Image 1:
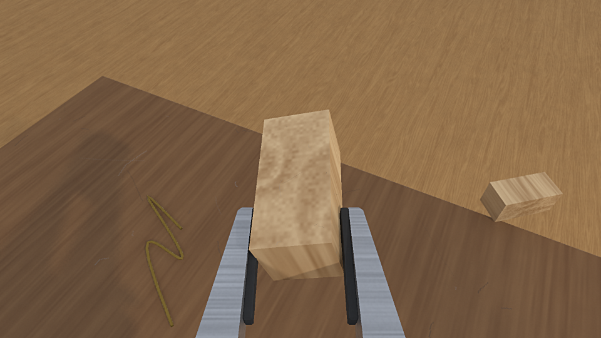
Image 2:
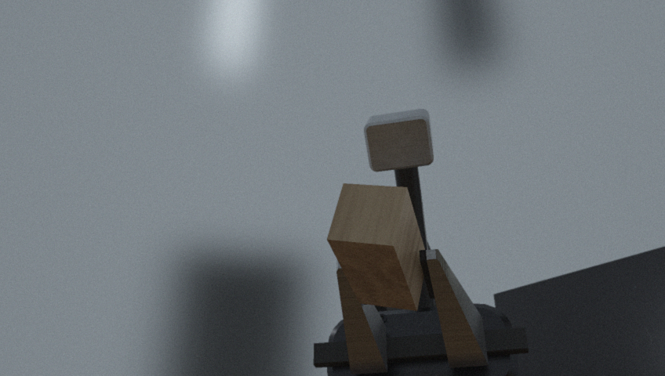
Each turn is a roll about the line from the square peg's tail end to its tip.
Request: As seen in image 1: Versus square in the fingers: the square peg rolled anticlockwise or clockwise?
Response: Anticlockwise
